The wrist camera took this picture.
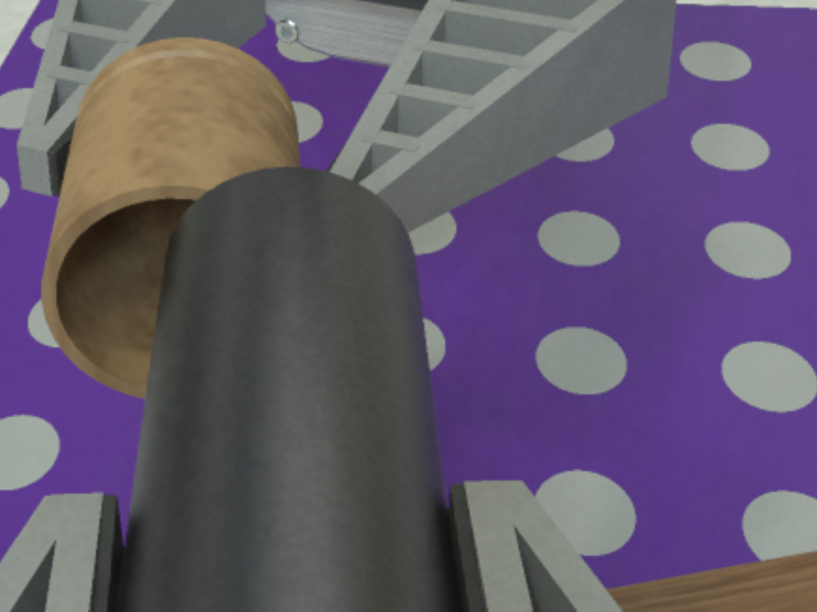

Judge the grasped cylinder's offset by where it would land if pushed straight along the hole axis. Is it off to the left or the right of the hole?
right
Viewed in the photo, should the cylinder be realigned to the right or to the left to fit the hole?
Left
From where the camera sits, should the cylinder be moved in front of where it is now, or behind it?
behind
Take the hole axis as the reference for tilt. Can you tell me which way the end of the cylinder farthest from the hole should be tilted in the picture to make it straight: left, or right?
Right
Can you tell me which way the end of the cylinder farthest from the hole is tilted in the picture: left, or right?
Left
